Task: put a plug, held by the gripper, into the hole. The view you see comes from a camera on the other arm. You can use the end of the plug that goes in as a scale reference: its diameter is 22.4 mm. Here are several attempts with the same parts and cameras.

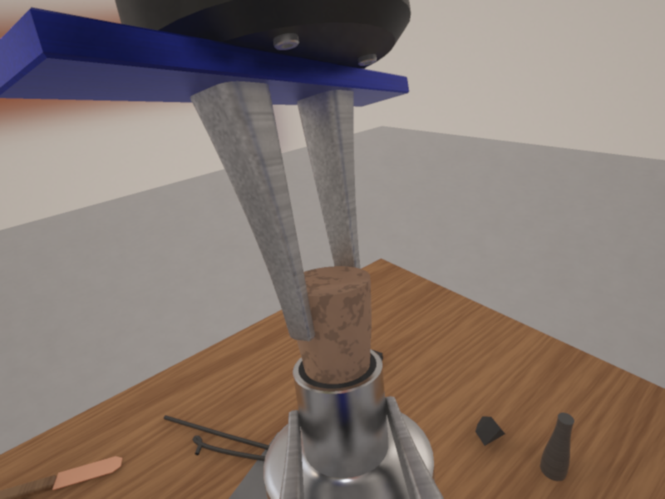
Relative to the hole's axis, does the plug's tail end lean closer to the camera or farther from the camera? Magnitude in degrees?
0°

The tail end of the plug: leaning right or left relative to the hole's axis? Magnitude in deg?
0°

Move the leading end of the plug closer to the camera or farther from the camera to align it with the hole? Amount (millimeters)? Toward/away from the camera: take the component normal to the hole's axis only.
0 mm

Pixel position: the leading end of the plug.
(337, 364)

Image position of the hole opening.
(337, 364)

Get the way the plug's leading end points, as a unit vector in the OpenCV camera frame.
[0.11, 0.96, 0.25]

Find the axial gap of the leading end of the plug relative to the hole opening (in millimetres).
0

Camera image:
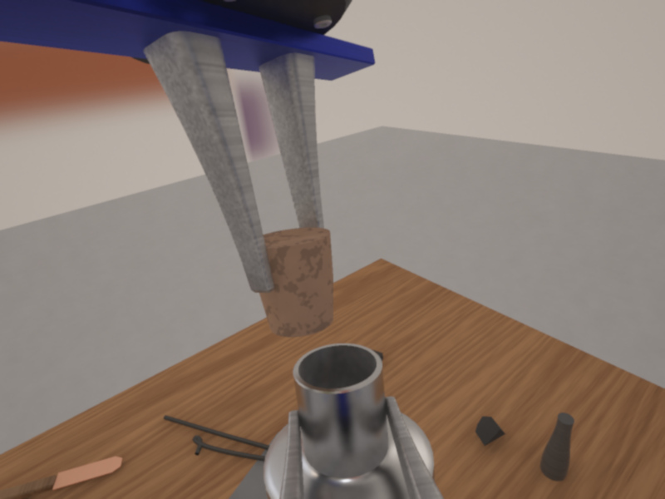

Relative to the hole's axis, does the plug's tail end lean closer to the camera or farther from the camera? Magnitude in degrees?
1° farther

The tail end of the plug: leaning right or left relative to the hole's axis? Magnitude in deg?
1° left

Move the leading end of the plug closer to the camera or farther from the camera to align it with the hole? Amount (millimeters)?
6 mm closer

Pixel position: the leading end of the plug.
(301, 322)

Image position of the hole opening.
(337, 364)

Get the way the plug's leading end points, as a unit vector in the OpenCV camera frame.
[0.12, 0.96, 0.24]

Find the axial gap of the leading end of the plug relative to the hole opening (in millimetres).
12

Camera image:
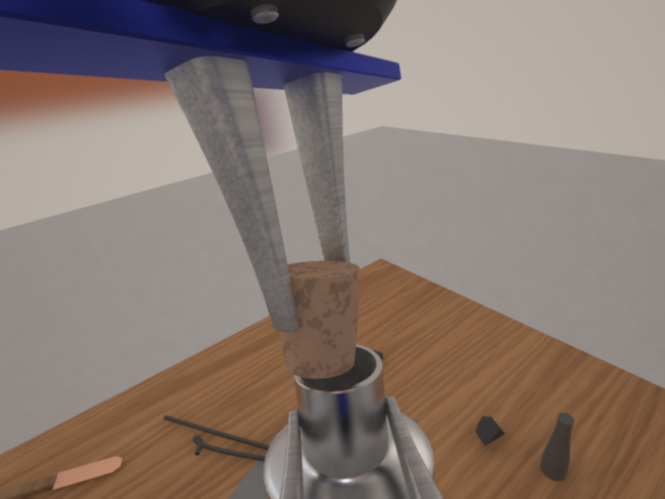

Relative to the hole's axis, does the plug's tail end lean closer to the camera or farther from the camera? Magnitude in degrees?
6° farther

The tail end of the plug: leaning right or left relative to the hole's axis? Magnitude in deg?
4° right

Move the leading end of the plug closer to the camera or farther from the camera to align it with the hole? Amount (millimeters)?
5 mm farther

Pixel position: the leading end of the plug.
(319, 362)

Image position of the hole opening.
(337, 364)

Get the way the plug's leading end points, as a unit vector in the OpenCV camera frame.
[0.04, 0.99, 0.14]

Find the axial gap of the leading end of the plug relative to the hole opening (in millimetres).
5

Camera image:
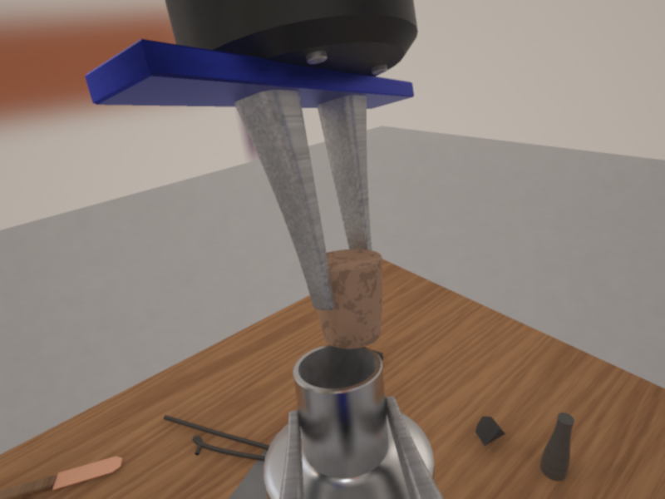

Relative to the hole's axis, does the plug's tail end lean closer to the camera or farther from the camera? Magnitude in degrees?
0°

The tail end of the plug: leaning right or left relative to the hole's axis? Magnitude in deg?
0°

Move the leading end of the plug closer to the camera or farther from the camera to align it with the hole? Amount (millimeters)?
18 mm closer

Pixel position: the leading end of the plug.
(352, 334)

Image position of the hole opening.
(337, 364)

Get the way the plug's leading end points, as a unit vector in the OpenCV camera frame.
[0.11, 0.96, 0.25]

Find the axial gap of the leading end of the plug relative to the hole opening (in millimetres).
0
